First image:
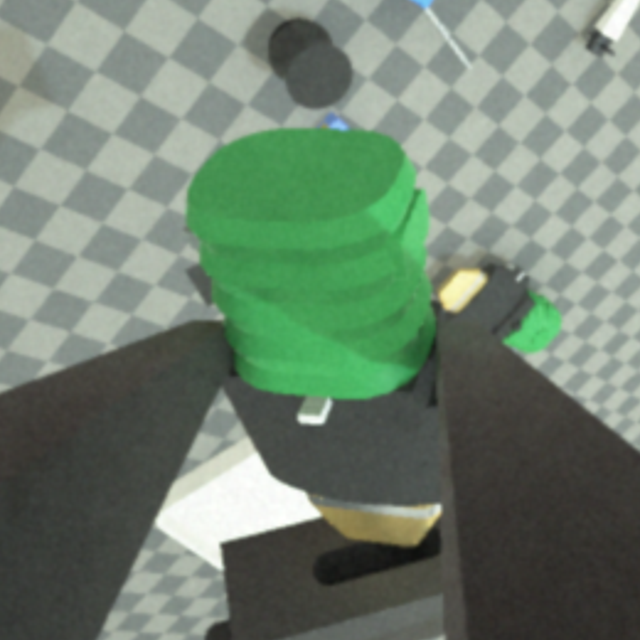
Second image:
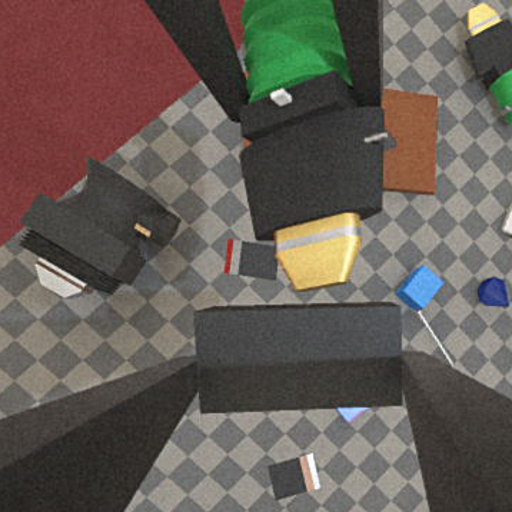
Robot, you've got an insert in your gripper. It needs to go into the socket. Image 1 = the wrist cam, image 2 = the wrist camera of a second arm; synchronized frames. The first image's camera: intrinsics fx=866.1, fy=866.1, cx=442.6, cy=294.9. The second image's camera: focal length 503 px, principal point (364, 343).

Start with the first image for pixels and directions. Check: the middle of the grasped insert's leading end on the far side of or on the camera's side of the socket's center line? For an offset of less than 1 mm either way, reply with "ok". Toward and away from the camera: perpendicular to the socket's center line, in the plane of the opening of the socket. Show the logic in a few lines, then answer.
The first image: tip at (381, 533), socket at (379, 555)
The second image: tip at (320, 287), socket at (317, 305)
Let g be the gap along the axis, d the offset away from the first image's camera, and s the offset to the right in the first image
s ≈ 0.9 mm
In the first image it looks 4.5 mm out along the axis: 0.38 g + 0.93 d - 0.01 s = 4.5
In the second image it looks 5.7 mm out along the axis: 1.0 g + 0.06 d - 0.01 s = 5.7
Solving: g = 5.6 mm, d = 2.6 mm
Answer: Far side
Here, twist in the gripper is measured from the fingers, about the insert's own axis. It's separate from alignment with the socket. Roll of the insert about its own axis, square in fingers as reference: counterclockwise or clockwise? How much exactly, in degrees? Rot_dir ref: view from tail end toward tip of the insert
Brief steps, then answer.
Across its tip, its midline runs from (344, 528) to (420, 538)
Square in the fingers, that would run from (342, 535) to (421, 530)
So it's rolled about 13° clockwise
Answer: 13° clockwise
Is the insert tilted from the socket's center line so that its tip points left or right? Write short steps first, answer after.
Tip at (381, 533)
50 mm back along its center line: (343, 368)
If it were straight, that would be at (373, 414)
The difference has a component of 26.9 px left
At about 5.69 px/mm, that's 26.9 / 5.69 = 4.7 mm
Its tail end leans asin(4.7 / 50) = 5° that way, so its tip points right
Answer: Right
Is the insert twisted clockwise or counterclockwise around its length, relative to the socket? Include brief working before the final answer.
Across its tip, its midline runs from (344, 528) to (420, 538)
Matched to the socket, that would run from (342, 544) to (419, 521)
So it's rolled about 28° clockwise
Answer: Clockwise
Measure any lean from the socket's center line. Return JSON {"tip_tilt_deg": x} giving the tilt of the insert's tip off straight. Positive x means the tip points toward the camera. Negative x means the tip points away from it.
{"tip_tilt_deg": 13}
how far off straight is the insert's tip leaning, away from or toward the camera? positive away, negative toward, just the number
-13°
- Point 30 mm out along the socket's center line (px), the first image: (374, 494)
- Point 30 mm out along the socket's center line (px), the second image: (313, 203)
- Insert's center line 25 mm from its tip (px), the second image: (314, 207)
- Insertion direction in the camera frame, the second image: [0.02, 0.99, 0.14]
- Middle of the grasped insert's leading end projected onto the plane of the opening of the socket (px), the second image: (321, 305)
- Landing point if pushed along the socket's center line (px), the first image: (382, 543)
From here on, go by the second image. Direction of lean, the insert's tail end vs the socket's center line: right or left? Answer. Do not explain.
Left
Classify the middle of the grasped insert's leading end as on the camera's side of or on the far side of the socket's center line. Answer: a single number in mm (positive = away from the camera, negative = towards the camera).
2.4
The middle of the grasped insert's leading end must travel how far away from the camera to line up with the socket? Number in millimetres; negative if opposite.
-2.4
